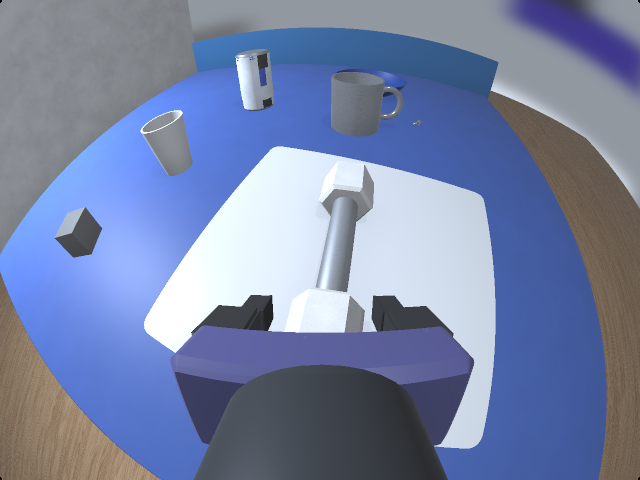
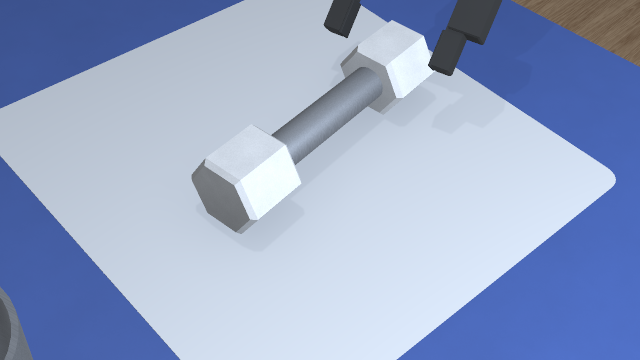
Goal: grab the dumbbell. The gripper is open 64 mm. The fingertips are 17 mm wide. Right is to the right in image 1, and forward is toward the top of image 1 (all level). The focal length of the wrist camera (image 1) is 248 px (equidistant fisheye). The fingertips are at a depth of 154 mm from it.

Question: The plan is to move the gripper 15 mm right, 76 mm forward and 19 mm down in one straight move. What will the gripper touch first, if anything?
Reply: Nothing

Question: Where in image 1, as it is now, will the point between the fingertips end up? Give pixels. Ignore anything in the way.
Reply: [339, 233]
